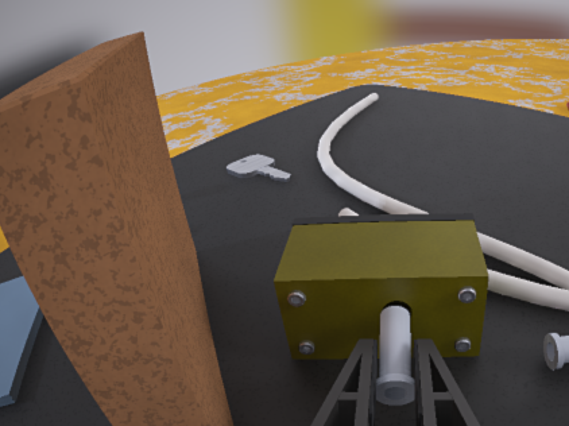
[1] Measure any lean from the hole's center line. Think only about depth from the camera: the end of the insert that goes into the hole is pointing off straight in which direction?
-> Toward the camera
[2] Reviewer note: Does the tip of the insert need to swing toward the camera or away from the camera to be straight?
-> The tip needs to swing 7° away from the camera.
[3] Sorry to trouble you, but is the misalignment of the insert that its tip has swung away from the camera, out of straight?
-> No
